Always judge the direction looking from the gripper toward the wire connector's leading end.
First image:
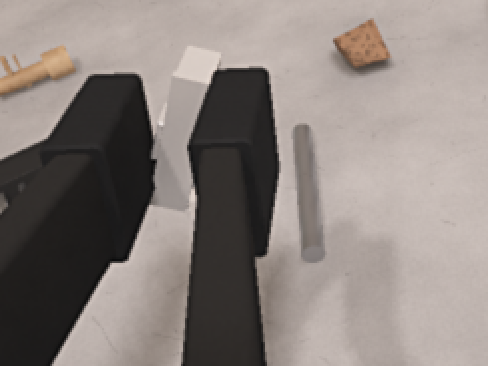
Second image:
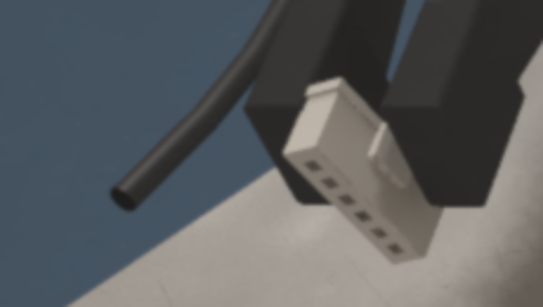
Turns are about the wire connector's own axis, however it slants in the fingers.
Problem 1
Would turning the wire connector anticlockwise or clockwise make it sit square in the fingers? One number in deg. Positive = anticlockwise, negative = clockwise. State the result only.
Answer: 18
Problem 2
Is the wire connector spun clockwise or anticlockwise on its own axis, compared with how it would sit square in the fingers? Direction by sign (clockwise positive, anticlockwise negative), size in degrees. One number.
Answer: 18
